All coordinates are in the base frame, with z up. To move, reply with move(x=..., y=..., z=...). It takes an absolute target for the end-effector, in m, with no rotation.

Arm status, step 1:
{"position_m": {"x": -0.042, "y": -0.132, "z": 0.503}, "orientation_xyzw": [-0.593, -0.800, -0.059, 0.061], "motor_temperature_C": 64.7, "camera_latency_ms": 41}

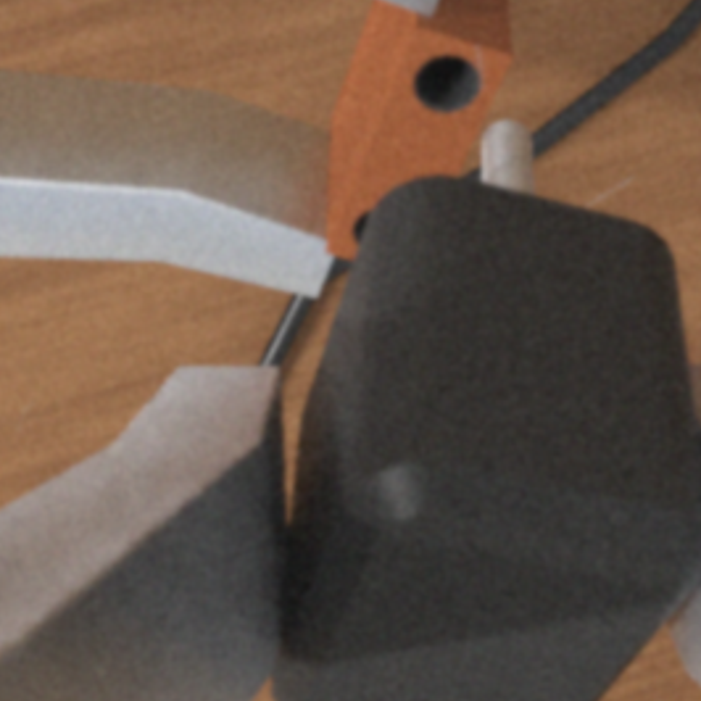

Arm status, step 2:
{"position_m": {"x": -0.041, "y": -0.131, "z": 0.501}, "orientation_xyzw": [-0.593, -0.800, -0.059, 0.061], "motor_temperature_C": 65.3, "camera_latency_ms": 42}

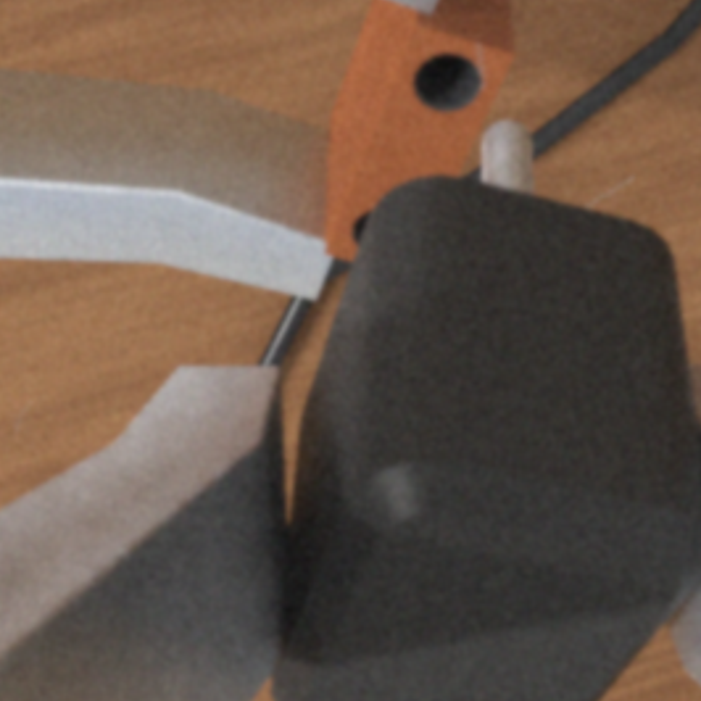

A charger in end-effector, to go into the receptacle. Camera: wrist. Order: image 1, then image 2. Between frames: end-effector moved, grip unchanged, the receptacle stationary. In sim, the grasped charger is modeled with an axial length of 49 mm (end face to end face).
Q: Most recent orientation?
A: [-0.593, -0.800, -0.059, 0.061]
